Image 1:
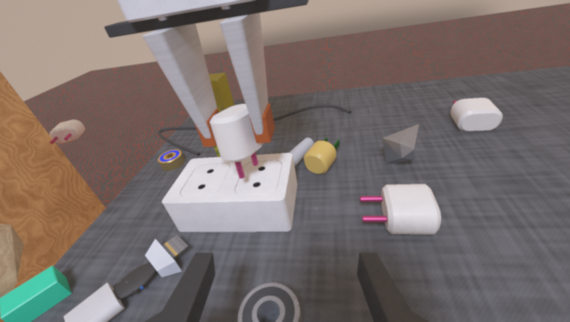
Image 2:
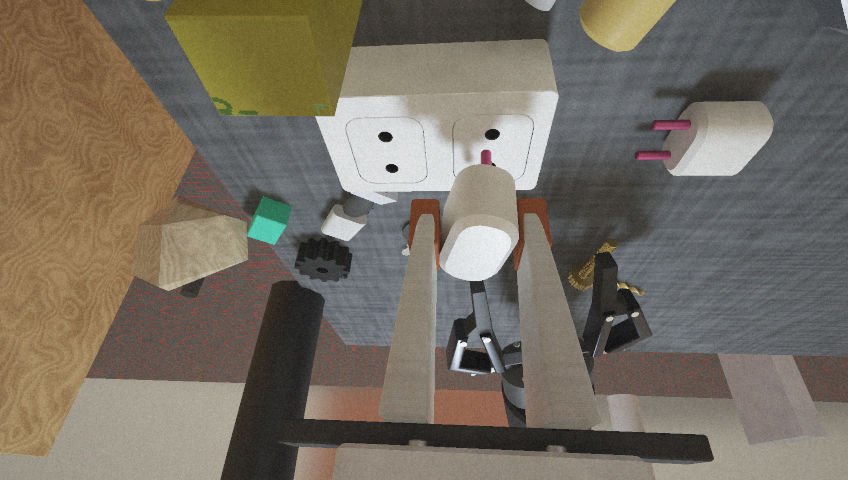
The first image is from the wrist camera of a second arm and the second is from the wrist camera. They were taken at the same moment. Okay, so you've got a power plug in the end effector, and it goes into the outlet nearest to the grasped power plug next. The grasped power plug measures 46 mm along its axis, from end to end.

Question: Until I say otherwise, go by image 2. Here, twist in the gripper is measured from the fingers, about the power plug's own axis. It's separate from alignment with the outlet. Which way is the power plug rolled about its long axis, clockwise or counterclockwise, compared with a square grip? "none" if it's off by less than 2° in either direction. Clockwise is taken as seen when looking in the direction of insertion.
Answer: clockwise

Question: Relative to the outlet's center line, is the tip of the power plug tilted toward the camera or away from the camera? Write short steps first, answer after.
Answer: Tip at (478, 170)
30 mm back along its center line: (477, 222)
If it were straight, that would be at (480, 230)
The difference has a component of 7.2 px toward the camera
At about 1.49 px/mm, that's 7.2 / 1.49 = 4.8 mm
Its back end leans asin(4.8 / 30) = 9° that way, so its tip points away from the camera
=> away

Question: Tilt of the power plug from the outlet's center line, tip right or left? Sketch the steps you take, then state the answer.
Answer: Tip at (478, 170)
30 mm back along its center line: (477, 222)
If it were straight, that would be at (480, 230)
The difference has a component of 2.5 px left
At about 2.68 px/mm, that's 2.5 / 2.68 = 0.9 mm
Its back end leans asin(0.9 / 30) = 2° that way, so its tip points right
=> right

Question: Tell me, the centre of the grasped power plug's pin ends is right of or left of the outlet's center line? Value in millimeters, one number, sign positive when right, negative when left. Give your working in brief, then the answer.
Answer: Tip at (478, 170), outlet at (490, 151)
Gap along the axis ≈ 7.9 mm
Pushed straight in, it lands at (477, 156)
Its miss has a component of 13.2 px left
Scale that way ≈ 2.37 px/mm
Offset = 13.2 / 2.37 = 5.6 mm
=> -5.6

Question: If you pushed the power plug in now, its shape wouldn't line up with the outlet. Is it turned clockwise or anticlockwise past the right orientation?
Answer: It's turned clockwise past it.
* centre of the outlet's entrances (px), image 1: (259, 176)
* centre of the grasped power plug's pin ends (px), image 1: (249, 171)
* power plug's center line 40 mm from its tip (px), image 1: (235, 119)
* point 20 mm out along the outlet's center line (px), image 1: (253, 154)
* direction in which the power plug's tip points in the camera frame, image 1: [0.18, 0.88, 0.43]
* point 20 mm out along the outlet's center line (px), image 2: (492, 188)
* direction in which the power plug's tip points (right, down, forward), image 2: [0.10, -0.75, 0.65]
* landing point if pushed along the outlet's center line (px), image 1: (251, 179)

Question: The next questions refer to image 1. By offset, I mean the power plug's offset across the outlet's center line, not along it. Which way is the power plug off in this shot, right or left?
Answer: It's off to the left.

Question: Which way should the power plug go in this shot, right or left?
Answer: It should go right.
